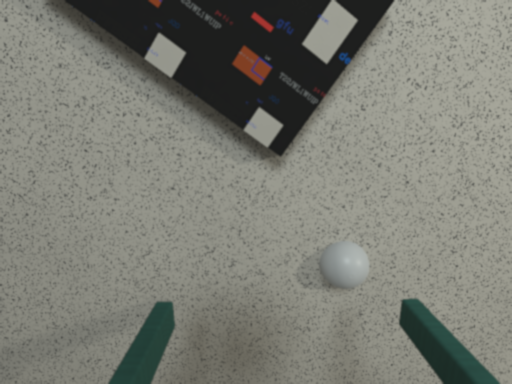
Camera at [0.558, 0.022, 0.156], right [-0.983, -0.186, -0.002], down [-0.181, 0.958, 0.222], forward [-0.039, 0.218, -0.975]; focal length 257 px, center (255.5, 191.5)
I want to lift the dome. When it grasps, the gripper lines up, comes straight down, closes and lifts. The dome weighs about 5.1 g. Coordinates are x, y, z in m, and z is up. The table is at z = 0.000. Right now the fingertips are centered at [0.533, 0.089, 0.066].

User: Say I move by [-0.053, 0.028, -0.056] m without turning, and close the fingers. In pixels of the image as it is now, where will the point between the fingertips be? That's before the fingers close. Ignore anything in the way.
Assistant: [347, 305]

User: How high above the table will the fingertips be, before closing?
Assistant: 0.010 m

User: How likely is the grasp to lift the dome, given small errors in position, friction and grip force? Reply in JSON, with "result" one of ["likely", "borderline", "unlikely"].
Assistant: {"result": "unlikely"}
